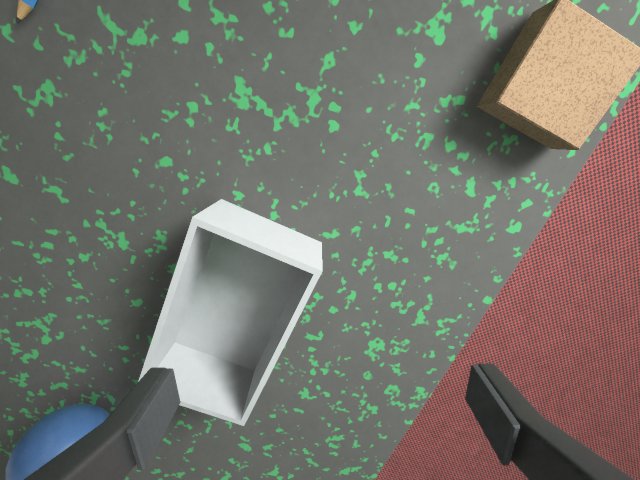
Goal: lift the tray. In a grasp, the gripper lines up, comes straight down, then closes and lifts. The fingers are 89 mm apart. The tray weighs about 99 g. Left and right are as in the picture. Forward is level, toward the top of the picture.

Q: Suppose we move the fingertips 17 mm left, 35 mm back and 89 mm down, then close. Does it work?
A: Yes

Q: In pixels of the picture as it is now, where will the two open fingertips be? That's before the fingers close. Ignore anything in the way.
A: (223, 316) and (363, 314)

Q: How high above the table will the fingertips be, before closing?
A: 47 mm
